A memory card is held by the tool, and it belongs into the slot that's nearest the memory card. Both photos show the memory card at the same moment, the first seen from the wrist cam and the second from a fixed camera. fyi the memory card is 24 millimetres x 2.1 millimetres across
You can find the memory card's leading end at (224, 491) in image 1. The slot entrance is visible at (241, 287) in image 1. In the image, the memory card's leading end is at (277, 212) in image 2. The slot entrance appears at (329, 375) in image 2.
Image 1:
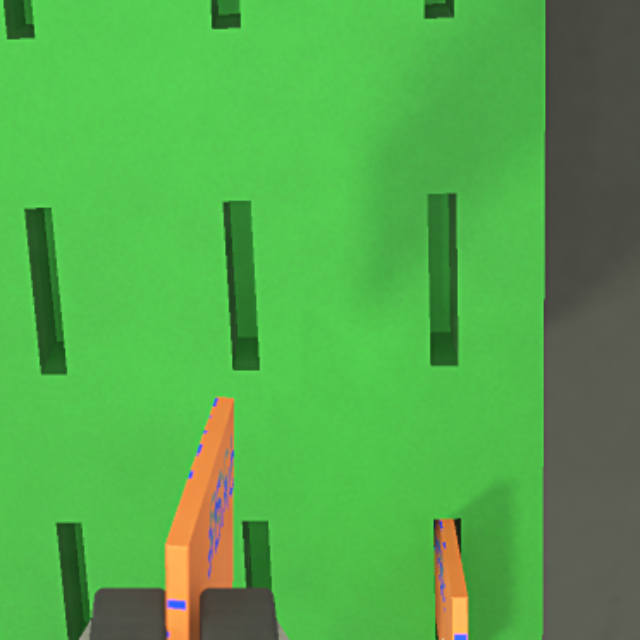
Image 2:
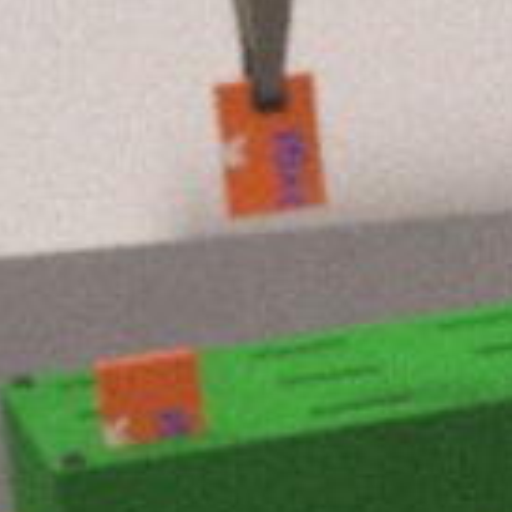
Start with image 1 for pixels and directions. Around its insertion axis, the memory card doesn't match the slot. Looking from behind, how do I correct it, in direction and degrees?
Counter-clockwise by 4°
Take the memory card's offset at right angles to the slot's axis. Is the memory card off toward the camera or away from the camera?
away from the camera
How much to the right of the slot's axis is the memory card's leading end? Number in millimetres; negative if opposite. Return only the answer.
2
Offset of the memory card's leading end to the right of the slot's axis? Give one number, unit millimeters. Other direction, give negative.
2
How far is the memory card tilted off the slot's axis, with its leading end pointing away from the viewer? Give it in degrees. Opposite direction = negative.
-1
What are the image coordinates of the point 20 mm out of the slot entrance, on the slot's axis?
(233, 341)
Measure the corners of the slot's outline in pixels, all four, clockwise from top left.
(222, 201), (250, 200), (260, 370), (232, 371)
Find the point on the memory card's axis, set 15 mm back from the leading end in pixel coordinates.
(204, 562)
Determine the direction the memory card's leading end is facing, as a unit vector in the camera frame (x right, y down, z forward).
[0.17, -0.27, 0.95]
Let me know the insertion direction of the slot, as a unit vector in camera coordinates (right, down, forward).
[0.09, -0.27, 0.96]
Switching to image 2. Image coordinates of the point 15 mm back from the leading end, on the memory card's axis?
(270, 149)
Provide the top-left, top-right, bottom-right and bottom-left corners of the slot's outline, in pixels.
(276, 382), (377, 365), (382, 369), (280, 385)
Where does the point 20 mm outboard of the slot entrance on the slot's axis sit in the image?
(323, 296)
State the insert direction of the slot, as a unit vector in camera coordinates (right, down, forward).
[0.11, 0.94, 0.33]
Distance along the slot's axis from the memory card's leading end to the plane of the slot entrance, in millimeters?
42 mm
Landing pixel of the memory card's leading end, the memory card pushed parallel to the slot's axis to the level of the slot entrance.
(291, 381)
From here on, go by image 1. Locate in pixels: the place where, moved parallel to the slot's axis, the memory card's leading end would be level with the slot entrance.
(243, 349)
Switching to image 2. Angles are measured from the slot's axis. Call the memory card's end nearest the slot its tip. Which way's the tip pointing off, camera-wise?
Toward the camera.
